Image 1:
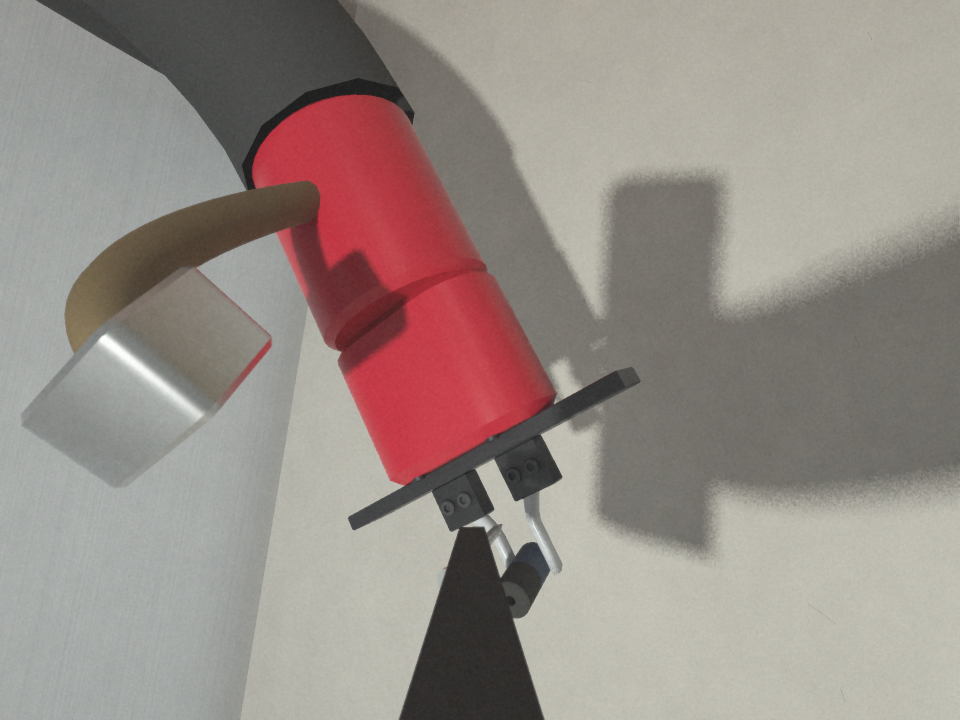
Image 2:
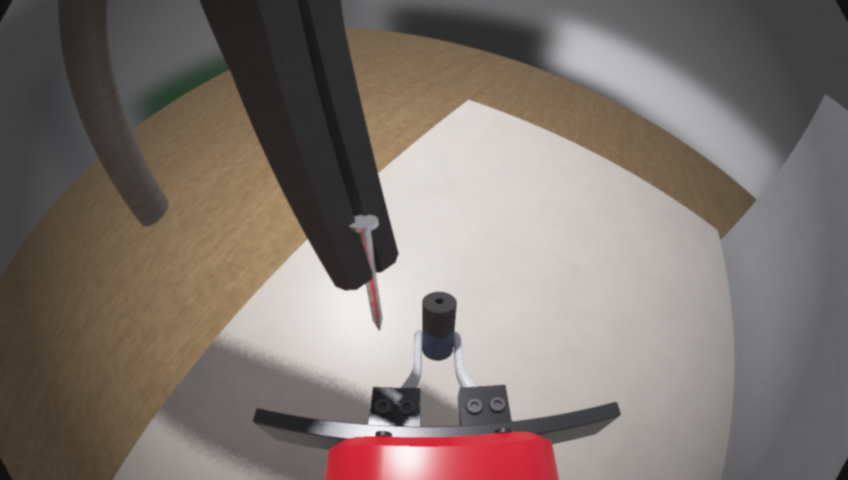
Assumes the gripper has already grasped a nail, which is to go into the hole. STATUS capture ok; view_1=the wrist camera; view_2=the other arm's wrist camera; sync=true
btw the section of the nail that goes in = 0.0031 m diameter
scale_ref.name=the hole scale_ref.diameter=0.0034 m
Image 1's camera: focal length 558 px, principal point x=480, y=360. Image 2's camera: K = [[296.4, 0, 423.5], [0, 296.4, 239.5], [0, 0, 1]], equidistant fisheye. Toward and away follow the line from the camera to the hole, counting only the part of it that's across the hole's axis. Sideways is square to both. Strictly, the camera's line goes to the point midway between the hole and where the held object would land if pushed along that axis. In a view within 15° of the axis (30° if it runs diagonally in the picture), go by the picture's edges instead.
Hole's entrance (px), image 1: x=510, y=600
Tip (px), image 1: x=501, y=524
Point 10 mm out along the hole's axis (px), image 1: x=498, y=620
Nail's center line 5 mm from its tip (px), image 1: x=495, y=531
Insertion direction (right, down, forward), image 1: [0.40, -0.20, 0.90]
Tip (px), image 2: x=379, y=330
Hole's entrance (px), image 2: x=439, y=301
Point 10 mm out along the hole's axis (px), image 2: x=440, y=278
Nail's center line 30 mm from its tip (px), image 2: x=364, y=234
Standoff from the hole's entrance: 9 mm
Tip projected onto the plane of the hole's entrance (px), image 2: x=382, y=352
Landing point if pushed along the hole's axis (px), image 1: x=512, y=510

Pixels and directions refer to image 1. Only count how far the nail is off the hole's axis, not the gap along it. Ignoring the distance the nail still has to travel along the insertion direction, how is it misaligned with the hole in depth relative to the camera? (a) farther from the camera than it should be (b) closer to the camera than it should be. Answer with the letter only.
b

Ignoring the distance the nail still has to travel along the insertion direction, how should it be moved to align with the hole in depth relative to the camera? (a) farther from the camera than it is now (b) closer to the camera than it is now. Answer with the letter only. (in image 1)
a
